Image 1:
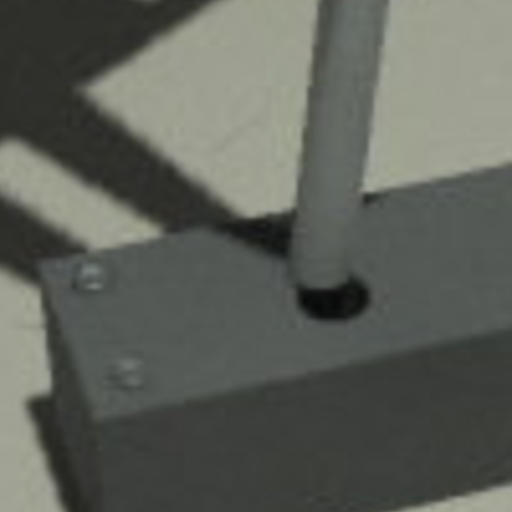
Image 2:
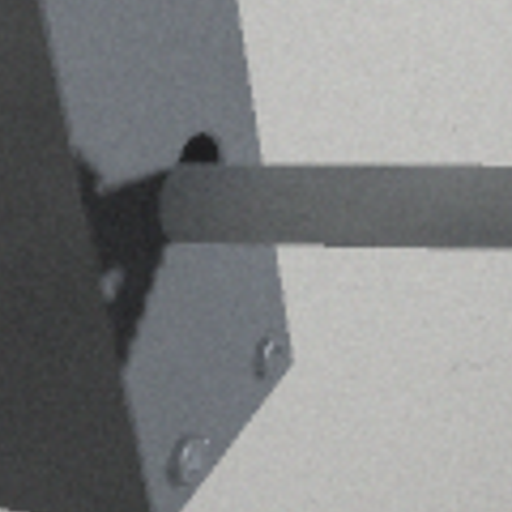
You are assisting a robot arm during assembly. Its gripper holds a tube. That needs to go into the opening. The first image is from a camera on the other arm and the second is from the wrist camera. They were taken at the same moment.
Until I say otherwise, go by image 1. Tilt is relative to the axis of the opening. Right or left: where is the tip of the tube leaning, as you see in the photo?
left
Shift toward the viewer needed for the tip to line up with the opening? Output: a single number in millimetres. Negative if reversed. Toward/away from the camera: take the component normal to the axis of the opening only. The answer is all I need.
4.1
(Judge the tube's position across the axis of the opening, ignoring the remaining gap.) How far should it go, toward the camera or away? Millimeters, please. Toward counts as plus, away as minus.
+4.1 mm
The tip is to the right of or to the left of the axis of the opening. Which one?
Left
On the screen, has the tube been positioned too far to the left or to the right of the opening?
It has been positioned too far to the left.
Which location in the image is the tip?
(319, 267)
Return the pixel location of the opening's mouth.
(333, 295)
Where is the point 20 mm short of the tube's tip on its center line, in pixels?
(336, 136)
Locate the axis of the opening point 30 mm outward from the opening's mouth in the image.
(329, 91)
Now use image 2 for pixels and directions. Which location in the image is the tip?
(181, 203)
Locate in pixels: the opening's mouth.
(200, 176)
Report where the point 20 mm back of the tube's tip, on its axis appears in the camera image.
(377, 206)
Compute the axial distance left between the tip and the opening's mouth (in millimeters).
0.6
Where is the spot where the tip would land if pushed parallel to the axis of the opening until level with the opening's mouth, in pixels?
(176, 202)
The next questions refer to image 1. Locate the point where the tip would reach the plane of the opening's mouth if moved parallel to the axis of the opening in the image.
(319, 271)
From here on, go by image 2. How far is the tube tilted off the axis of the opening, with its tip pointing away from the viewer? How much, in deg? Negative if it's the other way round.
1
